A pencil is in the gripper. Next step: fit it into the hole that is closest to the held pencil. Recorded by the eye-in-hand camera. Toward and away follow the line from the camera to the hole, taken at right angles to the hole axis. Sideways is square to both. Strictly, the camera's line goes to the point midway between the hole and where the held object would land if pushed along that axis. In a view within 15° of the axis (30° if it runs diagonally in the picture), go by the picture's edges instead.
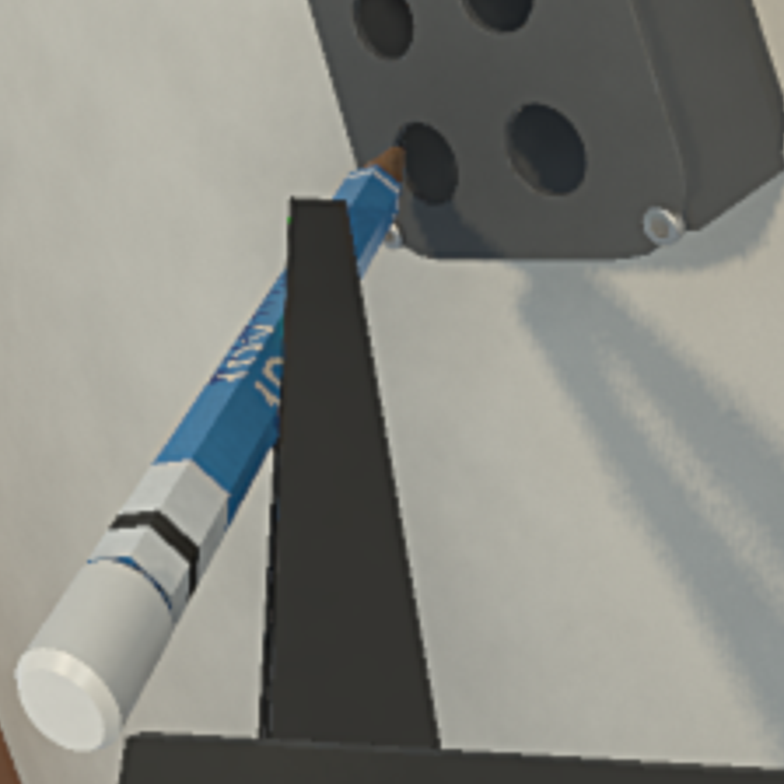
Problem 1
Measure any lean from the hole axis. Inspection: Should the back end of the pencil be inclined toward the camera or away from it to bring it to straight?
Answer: The back end should be inclined 22° away from the camera.
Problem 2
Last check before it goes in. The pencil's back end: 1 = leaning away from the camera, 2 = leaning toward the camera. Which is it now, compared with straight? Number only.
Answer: 2
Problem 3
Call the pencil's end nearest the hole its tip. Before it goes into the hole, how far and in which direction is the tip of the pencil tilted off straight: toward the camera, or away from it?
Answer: 22° away from the camera
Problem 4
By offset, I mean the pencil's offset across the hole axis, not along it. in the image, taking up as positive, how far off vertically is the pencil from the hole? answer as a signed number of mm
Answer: +4.9 mm
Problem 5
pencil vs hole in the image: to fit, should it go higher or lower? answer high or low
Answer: low
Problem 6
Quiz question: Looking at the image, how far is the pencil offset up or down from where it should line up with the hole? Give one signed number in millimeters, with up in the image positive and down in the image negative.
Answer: +4.9 mm
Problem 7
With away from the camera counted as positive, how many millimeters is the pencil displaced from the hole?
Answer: 2.3 mm
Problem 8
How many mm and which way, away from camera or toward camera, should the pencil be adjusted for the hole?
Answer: 2.3 mm toward the camera.
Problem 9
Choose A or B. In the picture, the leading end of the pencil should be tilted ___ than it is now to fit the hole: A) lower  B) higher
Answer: A
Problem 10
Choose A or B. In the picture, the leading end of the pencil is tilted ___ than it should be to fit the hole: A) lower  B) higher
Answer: B
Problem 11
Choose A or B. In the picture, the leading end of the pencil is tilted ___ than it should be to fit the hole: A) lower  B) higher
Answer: B
